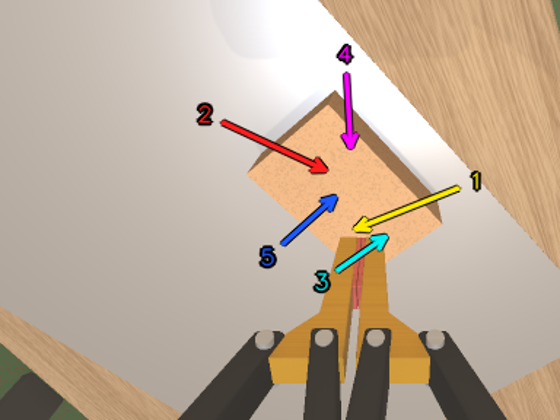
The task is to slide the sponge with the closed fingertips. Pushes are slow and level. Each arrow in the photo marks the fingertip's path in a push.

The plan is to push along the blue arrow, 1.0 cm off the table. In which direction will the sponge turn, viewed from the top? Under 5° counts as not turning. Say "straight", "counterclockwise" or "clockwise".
straight
